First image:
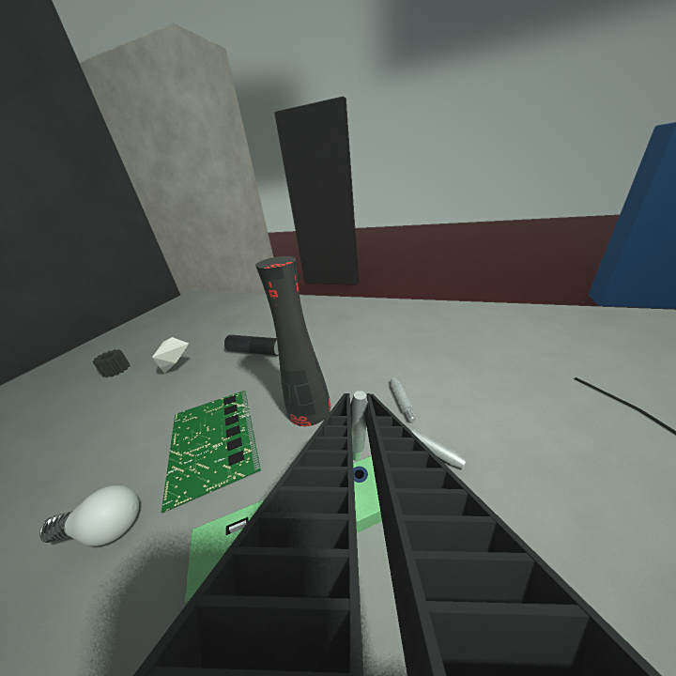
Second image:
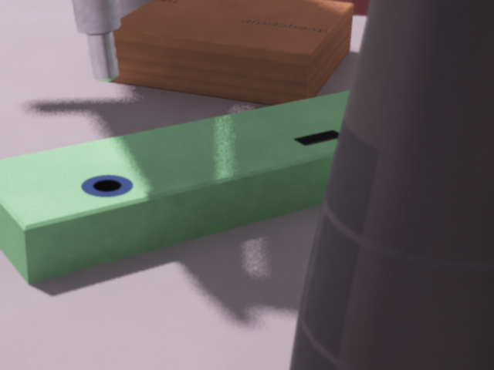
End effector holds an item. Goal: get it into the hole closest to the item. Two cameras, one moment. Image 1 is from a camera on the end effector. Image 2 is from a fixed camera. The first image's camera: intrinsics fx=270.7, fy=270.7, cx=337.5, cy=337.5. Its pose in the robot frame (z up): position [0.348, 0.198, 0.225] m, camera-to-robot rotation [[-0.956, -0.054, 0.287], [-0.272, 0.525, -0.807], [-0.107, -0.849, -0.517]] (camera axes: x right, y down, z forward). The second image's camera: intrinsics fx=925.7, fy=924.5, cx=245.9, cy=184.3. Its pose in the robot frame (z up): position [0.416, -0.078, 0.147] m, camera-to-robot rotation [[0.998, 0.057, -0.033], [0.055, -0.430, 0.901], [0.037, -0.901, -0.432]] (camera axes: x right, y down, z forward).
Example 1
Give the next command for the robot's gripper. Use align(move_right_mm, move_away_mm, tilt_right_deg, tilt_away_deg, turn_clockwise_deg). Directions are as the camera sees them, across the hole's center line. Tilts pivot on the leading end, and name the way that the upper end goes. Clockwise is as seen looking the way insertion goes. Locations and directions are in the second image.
align(-0.5, -3.8, 7, -1, 0)
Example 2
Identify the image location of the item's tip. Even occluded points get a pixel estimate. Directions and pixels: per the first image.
(355, 457)
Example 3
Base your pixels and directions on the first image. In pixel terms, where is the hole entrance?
(359, 474)
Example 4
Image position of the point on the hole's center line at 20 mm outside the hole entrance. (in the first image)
(357, 454)
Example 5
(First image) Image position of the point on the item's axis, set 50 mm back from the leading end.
(359, 395)
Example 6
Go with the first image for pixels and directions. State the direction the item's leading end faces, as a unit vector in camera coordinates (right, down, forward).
[-0.01, 0.84, 0.55]
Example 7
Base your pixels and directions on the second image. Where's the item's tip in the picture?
(106, 79)
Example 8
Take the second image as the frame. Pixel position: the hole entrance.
(107, 185)
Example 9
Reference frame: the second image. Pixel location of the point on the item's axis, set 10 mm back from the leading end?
(99, 32)
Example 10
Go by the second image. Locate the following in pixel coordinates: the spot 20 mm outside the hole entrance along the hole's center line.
(104, 98)
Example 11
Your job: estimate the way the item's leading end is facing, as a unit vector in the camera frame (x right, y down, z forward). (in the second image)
[0.08, 0.90, 0.42]
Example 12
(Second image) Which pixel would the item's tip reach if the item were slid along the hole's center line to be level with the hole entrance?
(109, 178)
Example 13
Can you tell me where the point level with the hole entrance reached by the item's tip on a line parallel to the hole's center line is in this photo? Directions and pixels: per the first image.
(358, 479)
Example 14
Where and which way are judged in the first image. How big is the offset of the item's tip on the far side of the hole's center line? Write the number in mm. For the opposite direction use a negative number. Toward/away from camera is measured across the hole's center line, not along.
-3.7
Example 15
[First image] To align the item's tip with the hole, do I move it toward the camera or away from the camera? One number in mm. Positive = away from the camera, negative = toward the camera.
3.7
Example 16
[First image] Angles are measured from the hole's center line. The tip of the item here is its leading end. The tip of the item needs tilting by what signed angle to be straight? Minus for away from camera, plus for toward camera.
+2°
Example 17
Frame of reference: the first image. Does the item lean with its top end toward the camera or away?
toward
